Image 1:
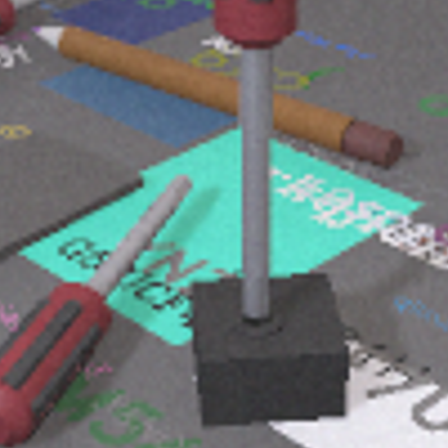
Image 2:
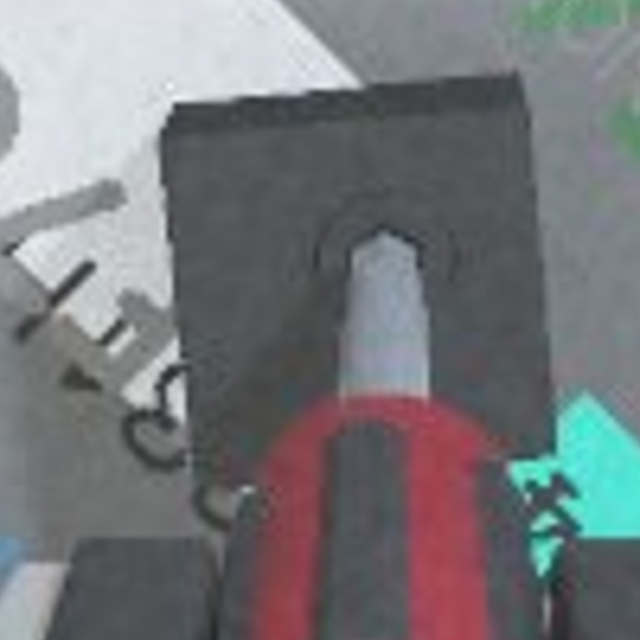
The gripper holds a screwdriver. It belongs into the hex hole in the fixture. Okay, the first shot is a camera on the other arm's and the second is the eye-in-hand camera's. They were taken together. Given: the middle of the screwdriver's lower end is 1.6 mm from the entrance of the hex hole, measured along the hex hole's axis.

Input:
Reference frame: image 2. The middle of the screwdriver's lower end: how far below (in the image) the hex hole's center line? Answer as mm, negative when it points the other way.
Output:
-0.1

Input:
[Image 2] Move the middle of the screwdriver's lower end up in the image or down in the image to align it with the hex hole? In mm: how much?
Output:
0.1 mm down

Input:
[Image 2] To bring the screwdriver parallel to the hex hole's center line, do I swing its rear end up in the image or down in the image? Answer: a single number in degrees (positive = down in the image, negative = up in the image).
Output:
0

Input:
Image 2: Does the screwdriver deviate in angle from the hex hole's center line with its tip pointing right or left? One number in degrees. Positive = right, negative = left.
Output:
0
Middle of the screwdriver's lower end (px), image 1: (257, 312)
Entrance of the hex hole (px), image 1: (256, 318)
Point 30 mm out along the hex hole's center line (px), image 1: (256, 188)
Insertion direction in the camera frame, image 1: [0.02, 0.83, 0.56]
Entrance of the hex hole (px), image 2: (385, 264)
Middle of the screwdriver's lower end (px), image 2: (384, 266)
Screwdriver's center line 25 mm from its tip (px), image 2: (384, 350)
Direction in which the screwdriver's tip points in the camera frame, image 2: [0.00, -0.17, 0.98]
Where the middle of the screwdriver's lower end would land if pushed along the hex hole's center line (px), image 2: (384, 262)
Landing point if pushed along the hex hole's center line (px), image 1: (257, 318)
